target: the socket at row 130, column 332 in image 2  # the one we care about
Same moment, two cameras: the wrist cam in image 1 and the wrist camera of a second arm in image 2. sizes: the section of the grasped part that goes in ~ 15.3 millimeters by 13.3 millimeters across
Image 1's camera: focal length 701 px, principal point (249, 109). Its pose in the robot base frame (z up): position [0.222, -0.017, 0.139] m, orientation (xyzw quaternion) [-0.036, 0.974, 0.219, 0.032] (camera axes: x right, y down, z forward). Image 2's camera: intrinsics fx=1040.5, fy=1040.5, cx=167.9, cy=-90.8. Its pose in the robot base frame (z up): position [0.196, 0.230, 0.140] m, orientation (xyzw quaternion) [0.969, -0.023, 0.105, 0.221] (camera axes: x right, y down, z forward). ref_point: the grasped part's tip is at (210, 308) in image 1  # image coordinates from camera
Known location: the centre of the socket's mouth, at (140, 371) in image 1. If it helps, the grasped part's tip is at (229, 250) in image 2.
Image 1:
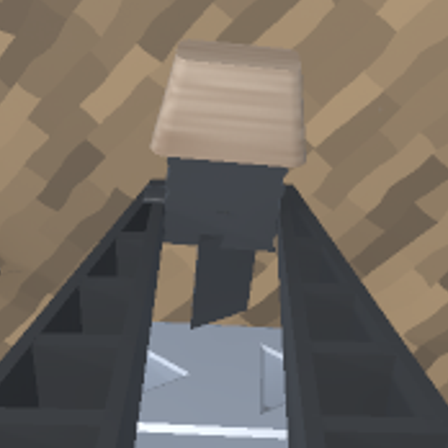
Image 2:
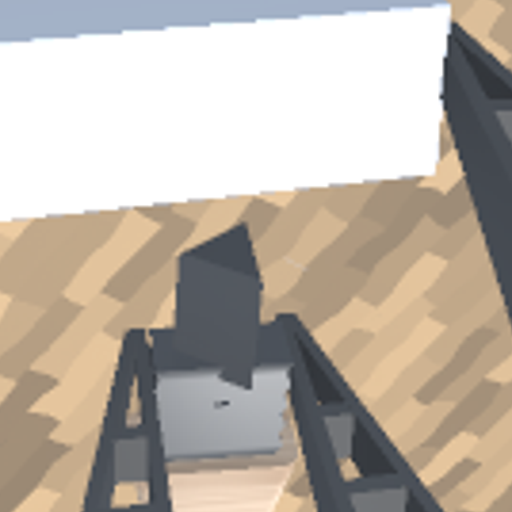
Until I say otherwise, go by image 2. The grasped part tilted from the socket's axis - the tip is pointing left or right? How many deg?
right, 4 deg
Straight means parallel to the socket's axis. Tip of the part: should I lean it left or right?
Left.
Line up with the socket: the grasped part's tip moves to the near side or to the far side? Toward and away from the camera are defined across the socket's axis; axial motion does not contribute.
far side
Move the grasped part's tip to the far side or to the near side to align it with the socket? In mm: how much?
far side, 3.9 mm
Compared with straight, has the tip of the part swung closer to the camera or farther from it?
closer
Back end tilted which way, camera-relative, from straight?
Away from the camera.
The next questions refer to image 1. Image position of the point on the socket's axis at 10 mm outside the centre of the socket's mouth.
(139, 343)
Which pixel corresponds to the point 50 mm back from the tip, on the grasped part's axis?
(231, 125)
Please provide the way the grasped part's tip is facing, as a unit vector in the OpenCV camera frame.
[-0.11, 0.89, 0.45]
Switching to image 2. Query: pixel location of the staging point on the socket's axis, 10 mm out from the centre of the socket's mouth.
(329, 181)
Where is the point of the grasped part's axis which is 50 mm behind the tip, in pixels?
(209, 453)
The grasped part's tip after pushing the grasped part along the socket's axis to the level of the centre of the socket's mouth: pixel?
(230, 138)
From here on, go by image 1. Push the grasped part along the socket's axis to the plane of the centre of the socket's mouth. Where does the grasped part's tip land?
(208, 372)
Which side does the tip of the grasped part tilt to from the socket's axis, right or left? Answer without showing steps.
left
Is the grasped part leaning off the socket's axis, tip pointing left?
yes
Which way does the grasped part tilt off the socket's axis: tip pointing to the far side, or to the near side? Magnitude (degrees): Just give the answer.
near side, 3 deg
